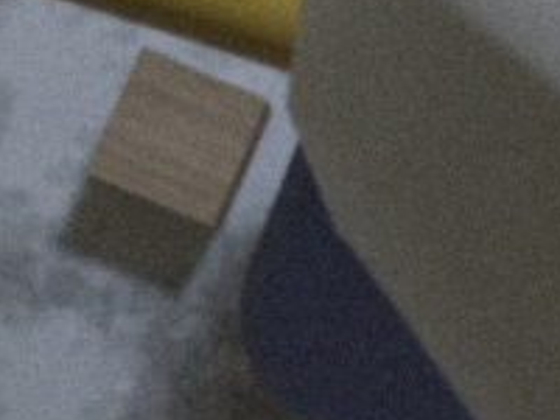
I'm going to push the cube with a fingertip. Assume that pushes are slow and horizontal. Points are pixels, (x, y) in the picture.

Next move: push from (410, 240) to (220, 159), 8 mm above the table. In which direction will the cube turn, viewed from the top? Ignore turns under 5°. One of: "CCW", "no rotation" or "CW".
no rotation
